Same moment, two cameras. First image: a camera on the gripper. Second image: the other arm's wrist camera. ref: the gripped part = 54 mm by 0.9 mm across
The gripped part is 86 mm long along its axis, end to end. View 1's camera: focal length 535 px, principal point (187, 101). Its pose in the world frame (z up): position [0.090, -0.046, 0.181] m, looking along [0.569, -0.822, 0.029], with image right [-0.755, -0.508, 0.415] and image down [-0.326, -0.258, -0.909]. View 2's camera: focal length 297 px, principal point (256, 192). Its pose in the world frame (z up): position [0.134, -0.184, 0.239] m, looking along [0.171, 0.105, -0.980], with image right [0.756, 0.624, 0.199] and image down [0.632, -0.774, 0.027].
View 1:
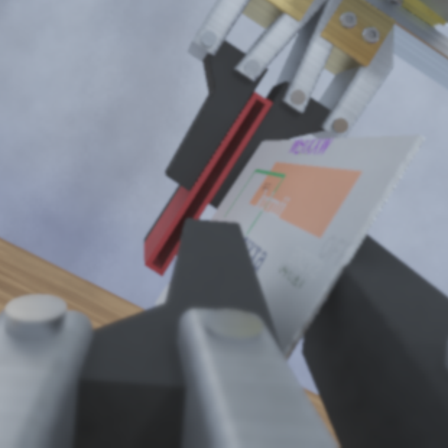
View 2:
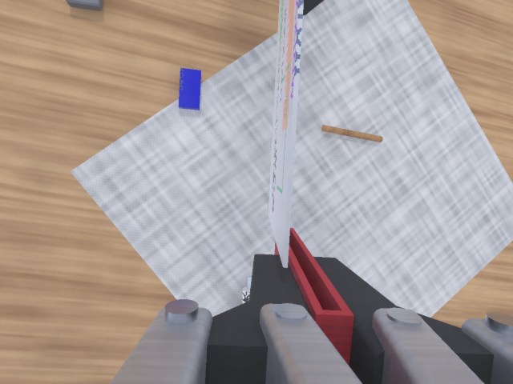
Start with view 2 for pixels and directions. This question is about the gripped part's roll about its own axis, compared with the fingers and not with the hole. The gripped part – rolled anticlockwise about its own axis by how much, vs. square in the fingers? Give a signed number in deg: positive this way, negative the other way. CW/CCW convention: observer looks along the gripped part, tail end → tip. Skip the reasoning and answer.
-30
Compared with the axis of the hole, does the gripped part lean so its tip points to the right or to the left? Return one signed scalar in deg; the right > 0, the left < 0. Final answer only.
1
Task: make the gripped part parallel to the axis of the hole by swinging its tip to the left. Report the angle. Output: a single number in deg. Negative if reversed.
1
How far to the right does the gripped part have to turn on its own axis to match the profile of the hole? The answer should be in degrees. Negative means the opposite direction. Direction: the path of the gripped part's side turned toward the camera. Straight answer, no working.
1
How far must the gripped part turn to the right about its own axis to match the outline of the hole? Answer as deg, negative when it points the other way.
1
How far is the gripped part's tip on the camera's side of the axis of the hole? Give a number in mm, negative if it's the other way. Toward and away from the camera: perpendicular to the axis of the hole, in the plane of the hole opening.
-8.0
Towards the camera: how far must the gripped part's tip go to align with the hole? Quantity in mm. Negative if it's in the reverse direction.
8.0
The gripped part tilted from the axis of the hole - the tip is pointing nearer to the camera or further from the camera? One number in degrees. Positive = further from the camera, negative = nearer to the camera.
0
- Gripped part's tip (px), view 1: (211, 221)
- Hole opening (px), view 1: (210, 182)
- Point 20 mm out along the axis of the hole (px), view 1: (220, 186)
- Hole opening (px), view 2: (300, 254)
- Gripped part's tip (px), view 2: (274, 233)
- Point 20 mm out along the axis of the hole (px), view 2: (306, 176)
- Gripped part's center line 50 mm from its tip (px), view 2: (284, 50)
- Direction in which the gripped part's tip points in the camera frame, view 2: [-0.05, 0.99, 0.11]
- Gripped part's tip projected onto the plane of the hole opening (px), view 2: (274, 243)
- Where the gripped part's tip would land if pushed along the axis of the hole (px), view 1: (210, 219)
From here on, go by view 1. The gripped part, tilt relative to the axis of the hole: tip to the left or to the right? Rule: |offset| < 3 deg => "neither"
neither
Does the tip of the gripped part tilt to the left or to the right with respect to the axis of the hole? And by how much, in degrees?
Left, 1 deg
